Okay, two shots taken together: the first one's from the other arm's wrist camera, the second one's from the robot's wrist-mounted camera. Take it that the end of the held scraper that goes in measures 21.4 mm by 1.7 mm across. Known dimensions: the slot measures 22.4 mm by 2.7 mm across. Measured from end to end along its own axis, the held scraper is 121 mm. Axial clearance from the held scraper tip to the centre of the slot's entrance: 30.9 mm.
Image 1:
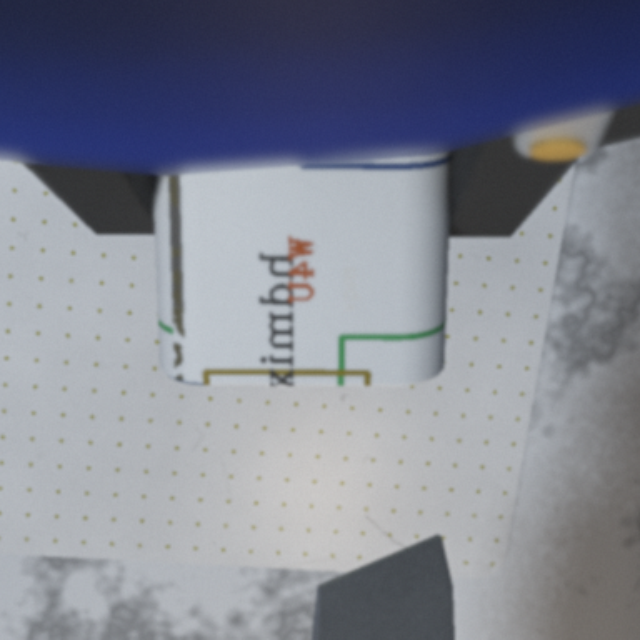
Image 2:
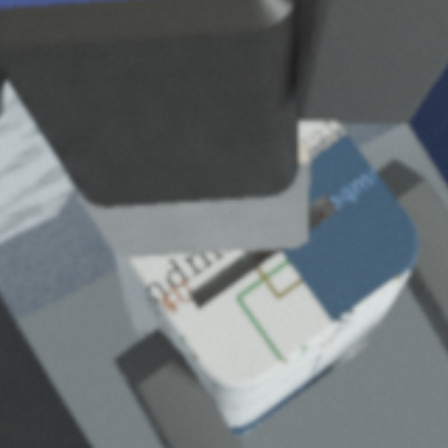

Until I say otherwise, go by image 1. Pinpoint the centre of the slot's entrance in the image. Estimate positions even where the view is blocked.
(317, 338)
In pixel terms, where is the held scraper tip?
(381, 560)
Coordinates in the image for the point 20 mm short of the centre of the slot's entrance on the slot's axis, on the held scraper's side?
(316, 483)
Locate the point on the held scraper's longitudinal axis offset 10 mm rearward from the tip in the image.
(384, 626)
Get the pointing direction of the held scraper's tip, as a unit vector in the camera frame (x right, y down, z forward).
[-0.05, -0.96, -0.28]
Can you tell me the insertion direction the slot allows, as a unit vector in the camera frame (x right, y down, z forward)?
[0.01, -0.96, -0.28]
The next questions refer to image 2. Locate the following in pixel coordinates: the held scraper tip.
(213, 249)
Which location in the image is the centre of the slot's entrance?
(263, 251)
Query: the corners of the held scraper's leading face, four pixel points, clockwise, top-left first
(131, 250), (295, 240), (295, 247), (131, 258)
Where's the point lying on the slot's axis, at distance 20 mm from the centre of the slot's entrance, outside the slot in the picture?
(268, 223)
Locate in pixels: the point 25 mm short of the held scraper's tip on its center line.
(203, 215)
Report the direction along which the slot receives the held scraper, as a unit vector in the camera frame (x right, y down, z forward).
[0.01, 0.29, 0.96]
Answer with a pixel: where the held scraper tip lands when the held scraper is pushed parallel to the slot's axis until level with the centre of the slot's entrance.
(211, 290)
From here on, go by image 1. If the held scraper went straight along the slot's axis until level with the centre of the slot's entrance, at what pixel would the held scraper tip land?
(385, 339)
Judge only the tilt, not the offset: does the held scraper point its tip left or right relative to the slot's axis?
left
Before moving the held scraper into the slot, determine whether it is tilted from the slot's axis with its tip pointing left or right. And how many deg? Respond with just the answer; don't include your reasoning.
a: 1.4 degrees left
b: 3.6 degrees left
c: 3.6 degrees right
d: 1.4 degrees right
b
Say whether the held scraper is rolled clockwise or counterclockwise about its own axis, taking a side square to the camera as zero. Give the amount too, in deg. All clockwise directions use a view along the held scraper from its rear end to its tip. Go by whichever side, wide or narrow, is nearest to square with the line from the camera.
clockwise, 32.5 degrees
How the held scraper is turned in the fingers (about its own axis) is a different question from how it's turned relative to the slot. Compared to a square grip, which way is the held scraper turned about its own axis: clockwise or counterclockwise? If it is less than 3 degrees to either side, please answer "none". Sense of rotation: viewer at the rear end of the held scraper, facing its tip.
counterclockwise
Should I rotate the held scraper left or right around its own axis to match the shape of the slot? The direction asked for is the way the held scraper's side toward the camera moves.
left
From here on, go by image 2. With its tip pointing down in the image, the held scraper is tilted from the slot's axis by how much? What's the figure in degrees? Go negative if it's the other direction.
-2.1
